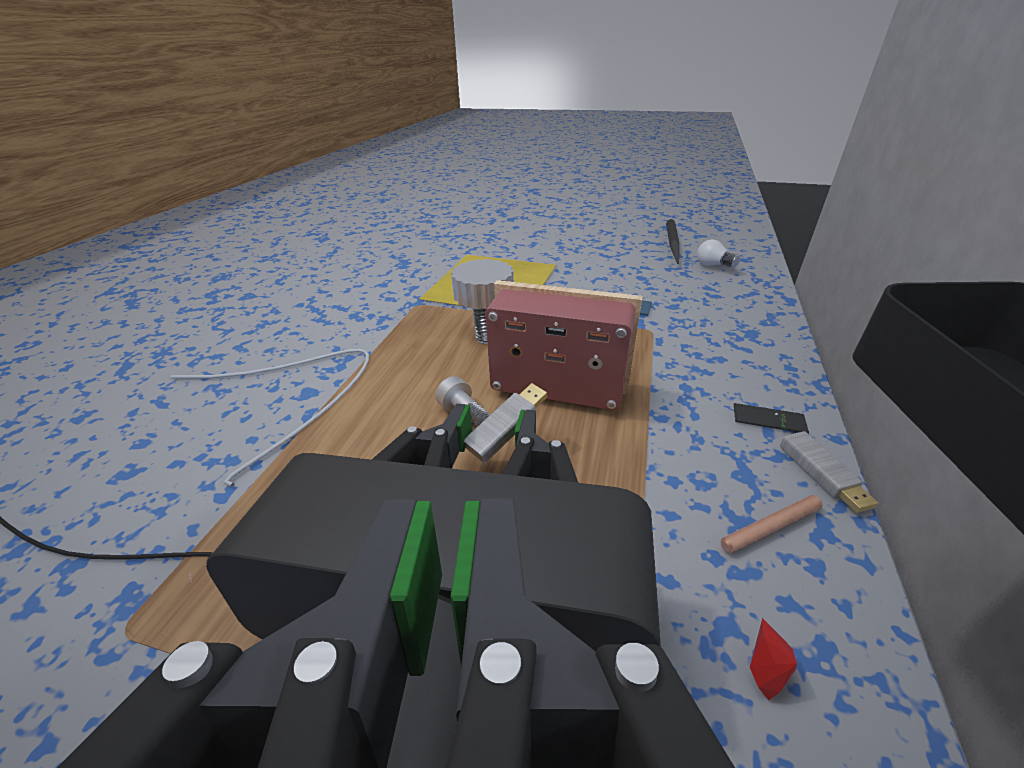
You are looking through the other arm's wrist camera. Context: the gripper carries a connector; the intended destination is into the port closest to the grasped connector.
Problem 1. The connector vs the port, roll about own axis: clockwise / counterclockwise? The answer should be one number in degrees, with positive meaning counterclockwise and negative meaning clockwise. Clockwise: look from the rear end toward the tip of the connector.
+1

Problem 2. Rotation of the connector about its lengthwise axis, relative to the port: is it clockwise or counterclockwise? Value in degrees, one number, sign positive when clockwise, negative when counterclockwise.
-1

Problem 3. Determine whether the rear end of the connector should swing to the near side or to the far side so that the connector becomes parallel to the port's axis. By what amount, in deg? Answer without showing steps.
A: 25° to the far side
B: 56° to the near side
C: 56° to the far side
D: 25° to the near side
D

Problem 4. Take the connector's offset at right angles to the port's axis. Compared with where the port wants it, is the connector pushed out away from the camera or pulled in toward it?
Pushed out

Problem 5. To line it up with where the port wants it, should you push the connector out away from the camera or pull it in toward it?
Pull in

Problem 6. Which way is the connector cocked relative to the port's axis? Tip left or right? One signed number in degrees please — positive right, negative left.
+22

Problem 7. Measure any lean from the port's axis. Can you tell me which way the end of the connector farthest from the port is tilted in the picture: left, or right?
Left

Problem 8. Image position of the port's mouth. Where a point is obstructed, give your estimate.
(554, 357)

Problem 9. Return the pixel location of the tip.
(539, 389)

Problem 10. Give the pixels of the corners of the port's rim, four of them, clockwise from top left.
(545, 353), (564, 355), (564, 362), (545, 359)

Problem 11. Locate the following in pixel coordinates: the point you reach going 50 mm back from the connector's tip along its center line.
(478, 447)

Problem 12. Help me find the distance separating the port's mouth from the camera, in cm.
30.0 cm

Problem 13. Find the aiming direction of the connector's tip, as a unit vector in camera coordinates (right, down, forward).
[0.69, -0.62, 0.37]

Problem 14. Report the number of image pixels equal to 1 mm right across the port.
1.6

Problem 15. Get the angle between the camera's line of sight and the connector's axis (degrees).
66°

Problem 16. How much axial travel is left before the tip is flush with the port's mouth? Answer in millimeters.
33 mm

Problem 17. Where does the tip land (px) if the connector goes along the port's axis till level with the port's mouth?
(552, 359)

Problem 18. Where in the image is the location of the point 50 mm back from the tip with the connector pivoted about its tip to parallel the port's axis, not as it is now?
(515, 448)

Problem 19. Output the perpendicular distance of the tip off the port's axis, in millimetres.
2 mm
